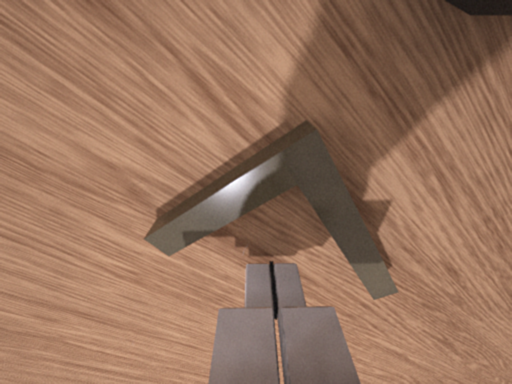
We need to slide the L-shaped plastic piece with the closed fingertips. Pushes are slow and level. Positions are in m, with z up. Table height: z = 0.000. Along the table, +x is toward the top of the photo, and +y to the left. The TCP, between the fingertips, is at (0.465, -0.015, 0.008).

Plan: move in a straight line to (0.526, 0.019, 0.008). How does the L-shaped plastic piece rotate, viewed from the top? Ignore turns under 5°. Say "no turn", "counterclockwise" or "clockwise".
clockwise
